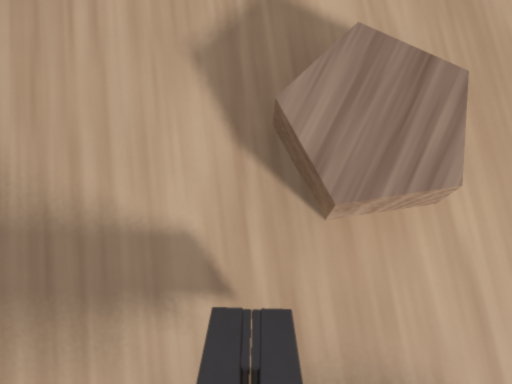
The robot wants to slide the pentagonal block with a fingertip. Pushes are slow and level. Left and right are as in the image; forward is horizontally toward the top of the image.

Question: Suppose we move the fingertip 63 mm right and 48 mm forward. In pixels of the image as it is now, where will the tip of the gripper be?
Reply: (470, 152)

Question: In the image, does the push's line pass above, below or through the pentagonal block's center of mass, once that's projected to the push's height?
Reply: Below it

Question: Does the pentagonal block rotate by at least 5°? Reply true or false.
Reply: true

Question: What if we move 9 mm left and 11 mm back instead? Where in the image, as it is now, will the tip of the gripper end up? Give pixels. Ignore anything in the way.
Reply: (216, 368)

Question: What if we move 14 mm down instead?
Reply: (251, 325)

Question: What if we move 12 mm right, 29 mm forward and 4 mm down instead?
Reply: (294, 219)
